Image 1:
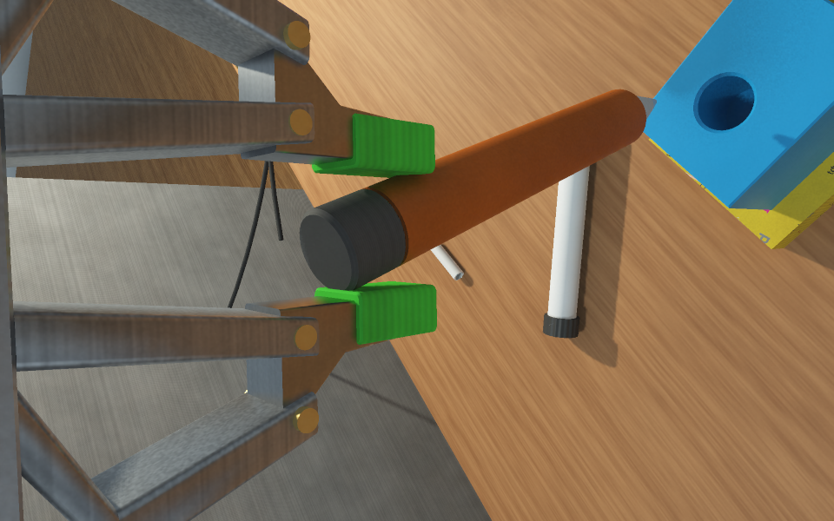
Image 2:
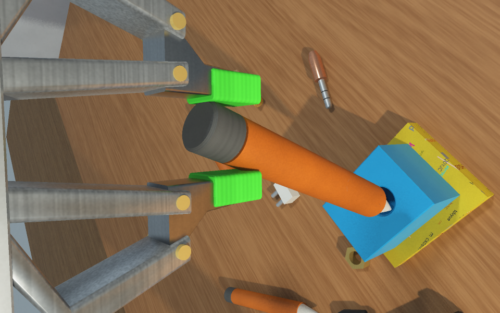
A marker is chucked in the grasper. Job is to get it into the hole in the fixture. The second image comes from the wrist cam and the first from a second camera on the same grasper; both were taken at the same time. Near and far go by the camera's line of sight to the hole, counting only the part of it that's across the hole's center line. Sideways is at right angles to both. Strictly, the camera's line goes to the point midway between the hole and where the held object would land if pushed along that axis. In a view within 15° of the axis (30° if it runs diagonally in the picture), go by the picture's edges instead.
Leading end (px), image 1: (654, 101)
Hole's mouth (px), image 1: (723, 102)
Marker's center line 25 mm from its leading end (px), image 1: (620, 117)
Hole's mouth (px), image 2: (380, 200)
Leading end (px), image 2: (389, 209)
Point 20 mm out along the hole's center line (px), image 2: (365, 204)
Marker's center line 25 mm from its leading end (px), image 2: (370, 200)
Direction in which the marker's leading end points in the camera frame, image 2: [0.69, 0.29, 0.66]
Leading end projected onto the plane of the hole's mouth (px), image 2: (404, 204)
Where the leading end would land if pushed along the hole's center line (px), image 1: (678, 108)
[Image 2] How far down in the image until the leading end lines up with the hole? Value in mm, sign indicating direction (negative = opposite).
-6.7
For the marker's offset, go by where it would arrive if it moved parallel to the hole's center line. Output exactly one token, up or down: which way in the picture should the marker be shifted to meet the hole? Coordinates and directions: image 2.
up
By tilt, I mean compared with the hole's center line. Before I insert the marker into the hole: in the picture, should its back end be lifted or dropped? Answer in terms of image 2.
Dropped
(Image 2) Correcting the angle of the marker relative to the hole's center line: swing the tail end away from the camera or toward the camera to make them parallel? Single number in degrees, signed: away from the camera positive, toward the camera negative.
8
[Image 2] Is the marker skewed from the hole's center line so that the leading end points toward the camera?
No
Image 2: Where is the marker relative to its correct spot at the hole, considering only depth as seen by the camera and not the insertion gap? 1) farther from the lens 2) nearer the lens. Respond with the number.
2
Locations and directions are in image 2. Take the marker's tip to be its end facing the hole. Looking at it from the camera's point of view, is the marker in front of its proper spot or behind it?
front
